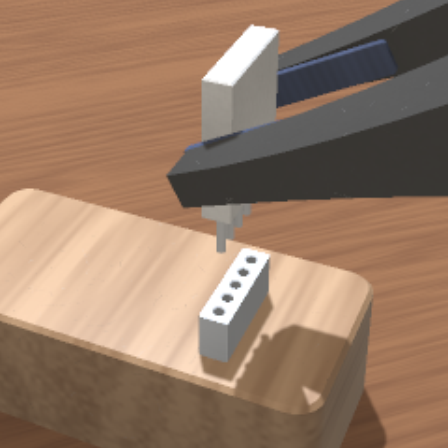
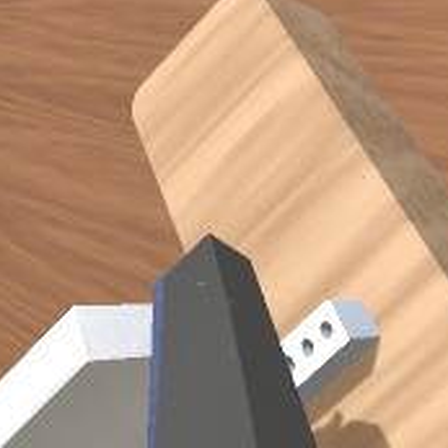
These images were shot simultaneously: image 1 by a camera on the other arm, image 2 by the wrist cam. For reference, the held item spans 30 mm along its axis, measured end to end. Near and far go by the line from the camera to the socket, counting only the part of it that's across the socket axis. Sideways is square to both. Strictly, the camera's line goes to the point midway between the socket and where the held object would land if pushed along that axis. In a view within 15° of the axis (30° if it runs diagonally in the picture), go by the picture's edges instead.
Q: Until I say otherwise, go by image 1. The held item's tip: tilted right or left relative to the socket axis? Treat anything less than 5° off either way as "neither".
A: neither
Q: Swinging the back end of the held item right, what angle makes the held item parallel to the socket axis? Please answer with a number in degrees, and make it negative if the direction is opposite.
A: 0
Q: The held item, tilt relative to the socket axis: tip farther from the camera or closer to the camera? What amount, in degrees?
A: 0°
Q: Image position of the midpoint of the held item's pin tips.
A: (238, 225)
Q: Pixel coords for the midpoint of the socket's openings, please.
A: (235, 284)
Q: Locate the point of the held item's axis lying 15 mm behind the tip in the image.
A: (240, 141)
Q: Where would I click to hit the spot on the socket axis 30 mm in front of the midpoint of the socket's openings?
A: (239, 121)
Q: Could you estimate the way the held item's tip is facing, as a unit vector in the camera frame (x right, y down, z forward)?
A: [0.02, 0.88, 0.47]
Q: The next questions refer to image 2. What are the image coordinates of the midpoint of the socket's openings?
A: (287, 365)
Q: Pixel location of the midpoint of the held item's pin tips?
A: (230, 372)
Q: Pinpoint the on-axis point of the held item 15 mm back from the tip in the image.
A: (135, 383)
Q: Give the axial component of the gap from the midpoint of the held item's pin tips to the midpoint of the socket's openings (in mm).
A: 11.5
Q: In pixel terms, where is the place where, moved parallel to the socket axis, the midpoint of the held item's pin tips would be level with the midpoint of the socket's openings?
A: (289, 365)
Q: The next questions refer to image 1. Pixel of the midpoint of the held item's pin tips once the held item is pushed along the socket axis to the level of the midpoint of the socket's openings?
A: (237, 283)
